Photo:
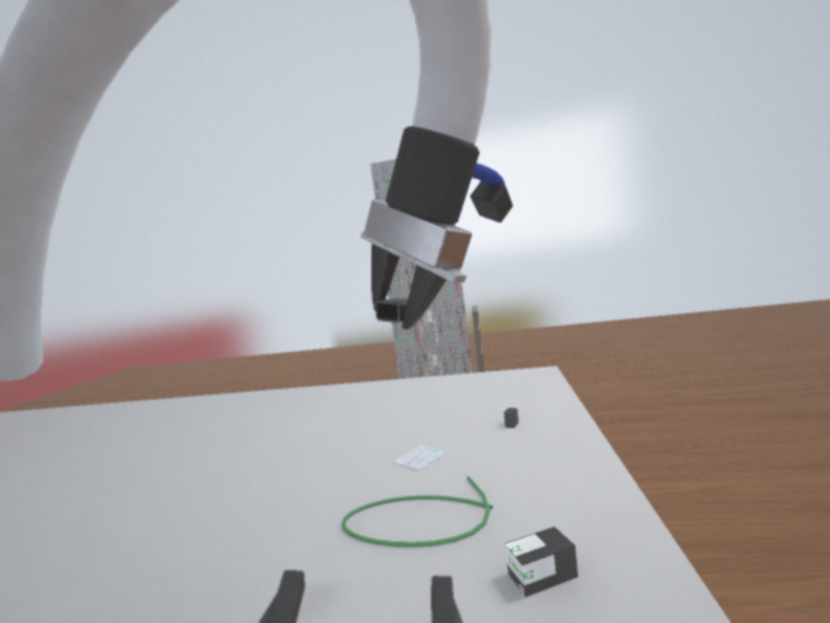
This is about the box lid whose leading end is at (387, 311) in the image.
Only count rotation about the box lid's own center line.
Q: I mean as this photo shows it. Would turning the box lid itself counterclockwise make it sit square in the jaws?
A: no

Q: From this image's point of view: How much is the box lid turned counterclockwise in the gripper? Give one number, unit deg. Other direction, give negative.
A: 19.6

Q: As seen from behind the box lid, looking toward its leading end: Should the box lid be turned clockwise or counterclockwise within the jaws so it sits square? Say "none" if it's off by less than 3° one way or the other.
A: counterclockwise
